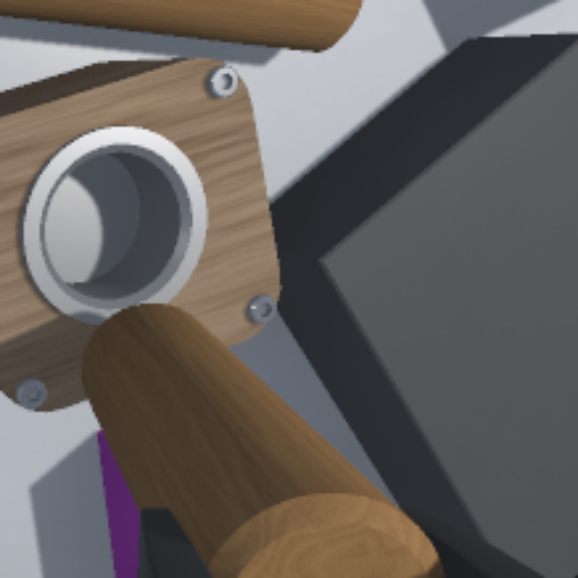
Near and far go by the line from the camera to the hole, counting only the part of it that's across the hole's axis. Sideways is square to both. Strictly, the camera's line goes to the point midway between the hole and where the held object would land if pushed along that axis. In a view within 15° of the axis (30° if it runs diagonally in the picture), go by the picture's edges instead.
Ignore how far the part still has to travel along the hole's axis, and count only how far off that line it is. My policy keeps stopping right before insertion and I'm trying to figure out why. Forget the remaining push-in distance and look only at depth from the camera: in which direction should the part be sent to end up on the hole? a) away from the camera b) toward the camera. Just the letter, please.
b

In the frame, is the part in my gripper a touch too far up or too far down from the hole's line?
down

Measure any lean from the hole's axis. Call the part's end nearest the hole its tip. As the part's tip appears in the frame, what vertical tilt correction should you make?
Tip tilted down

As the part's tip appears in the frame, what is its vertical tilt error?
Tip tilted up

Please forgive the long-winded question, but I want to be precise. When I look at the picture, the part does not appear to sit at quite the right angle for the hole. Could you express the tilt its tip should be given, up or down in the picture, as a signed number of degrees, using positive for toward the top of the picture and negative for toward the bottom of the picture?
-6.5°

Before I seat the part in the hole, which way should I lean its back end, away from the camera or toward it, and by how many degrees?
Away from the camera, by 14.7 degrees.

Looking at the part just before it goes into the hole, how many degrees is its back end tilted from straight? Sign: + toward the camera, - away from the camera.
+14.7°
